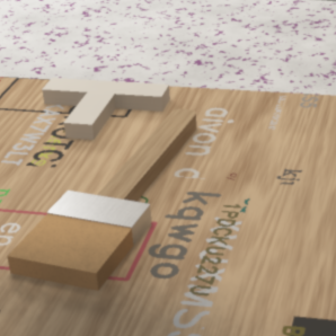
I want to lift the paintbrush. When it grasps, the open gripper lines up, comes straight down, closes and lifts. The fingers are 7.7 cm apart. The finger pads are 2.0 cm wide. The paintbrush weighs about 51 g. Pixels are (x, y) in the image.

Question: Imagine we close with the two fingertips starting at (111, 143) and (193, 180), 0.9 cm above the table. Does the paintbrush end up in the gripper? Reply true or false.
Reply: true
